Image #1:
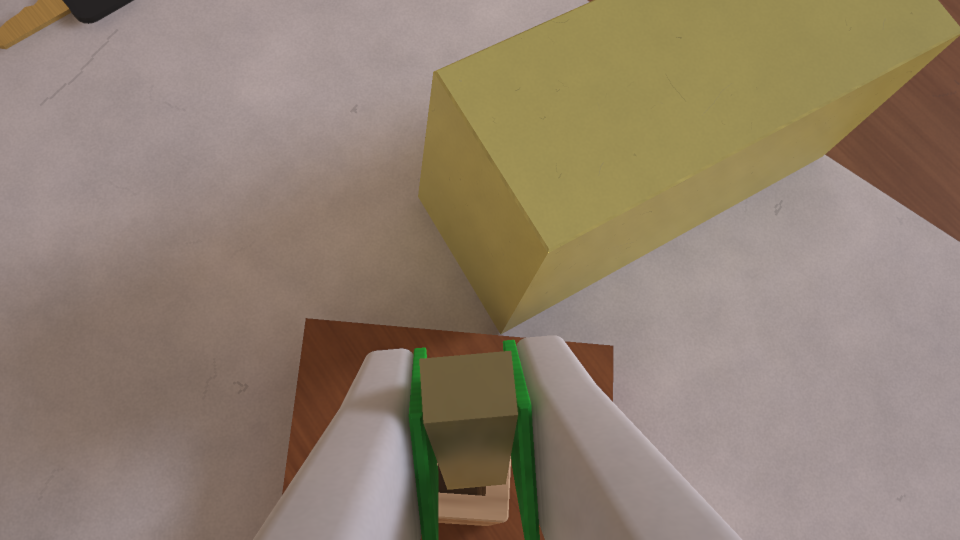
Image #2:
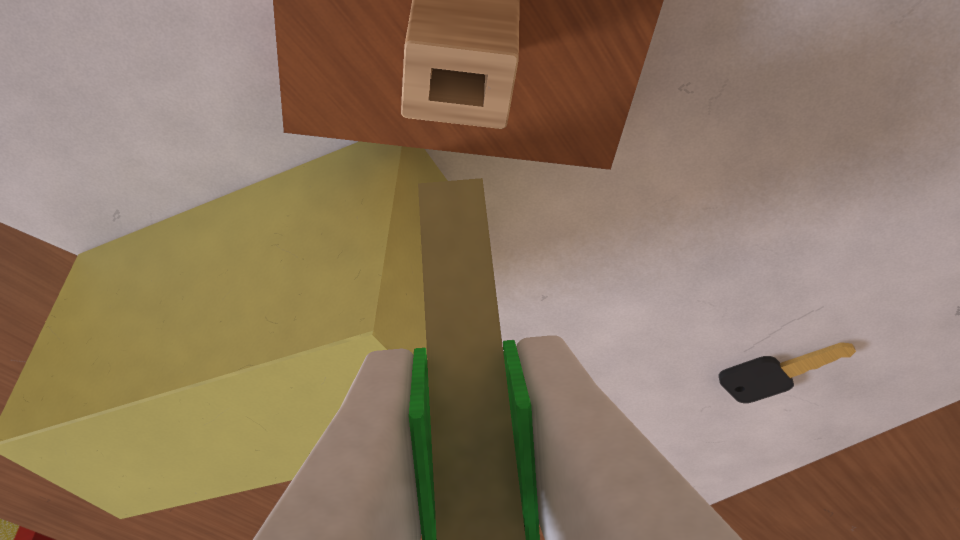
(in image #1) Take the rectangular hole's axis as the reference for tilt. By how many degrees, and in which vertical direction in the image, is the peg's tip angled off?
3° down

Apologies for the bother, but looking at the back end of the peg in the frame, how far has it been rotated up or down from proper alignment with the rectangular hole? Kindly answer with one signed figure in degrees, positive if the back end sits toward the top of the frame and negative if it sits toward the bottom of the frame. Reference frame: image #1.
+3°

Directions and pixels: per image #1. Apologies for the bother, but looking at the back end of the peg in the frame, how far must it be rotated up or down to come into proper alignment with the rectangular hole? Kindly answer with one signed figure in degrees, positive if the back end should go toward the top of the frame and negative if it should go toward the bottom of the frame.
-3°

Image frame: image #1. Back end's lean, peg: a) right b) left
b

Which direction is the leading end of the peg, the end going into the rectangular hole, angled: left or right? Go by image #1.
right

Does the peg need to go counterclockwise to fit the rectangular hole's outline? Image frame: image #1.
No

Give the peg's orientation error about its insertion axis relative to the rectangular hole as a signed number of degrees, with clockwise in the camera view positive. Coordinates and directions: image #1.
-8°

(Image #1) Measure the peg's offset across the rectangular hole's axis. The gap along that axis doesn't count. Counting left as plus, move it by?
-1 mm

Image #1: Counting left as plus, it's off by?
1 mm

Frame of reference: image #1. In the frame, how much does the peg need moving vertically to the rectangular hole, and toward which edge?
1 mm, toward the top edge
